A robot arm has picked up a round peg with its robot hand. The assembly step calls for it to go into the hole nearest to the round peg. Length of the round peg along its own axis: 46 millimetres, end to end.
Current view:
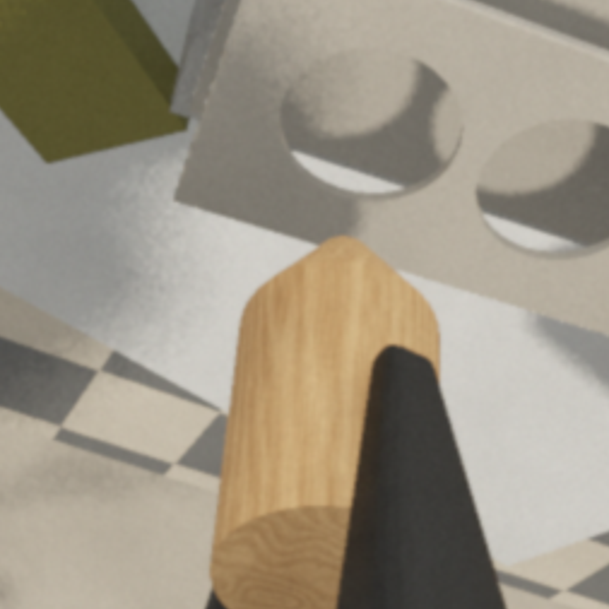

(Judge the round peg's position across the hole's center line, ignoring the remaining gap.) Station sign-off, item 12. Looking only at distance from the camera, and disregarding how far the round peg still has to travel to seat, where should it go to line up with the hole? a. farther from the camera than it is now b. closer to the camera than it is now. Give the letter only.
b

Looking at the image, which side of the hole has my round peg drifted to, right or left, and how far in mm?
Left, 2 mm

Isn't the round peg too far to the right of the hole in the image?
No
